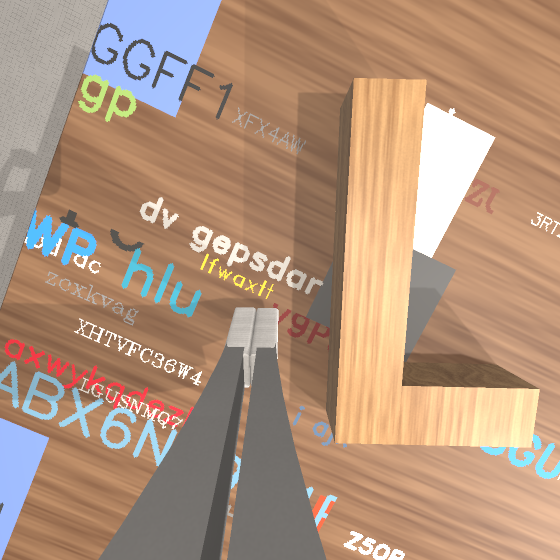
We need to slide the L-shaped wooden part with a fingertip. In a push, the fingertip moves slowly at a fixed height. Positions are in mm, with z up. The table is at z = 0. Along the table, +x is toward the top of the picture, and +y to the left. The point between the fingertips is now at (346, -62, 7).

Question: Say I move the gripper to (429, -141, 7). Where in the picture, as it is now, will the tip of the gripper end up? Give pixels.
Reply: (439, 133)

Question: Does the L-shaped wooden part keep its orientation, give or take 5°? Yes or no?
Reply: No

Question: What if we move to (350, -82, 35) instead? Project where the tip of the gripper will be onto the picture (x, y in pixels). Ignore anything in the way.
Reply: (305, 332)
